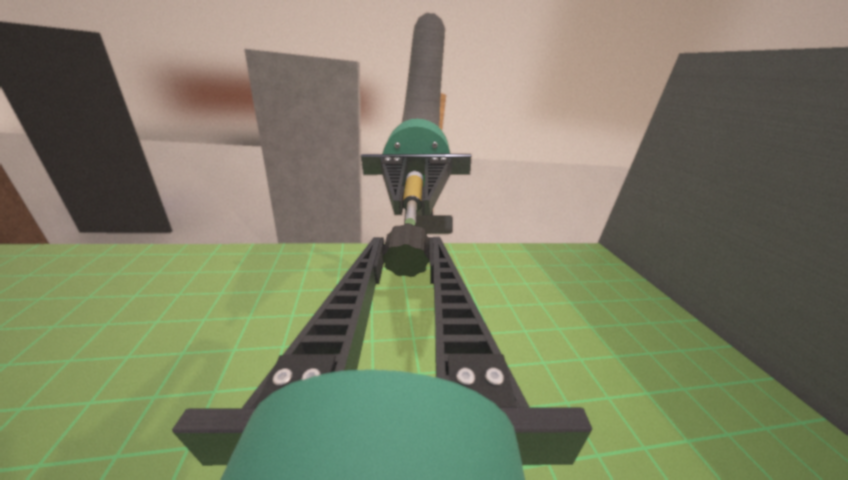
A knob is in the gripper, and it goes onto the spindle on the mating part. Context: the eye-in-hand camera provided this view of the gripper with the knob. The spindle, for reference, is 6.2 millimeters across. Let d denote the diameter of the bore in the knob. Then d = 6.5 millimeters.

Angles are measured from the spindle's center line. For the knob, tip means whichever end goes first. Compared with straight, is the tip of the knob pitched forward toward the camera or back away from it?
The tip is pitched forward toward the camera.
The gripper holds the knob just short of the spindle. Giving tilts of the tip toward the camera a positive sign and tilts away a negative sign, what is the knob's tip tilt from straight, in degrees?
+10°
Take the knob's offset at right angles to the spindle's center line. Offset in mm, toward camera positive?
2.6 mm
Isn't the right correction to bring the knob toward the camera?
No
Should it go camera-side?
No.
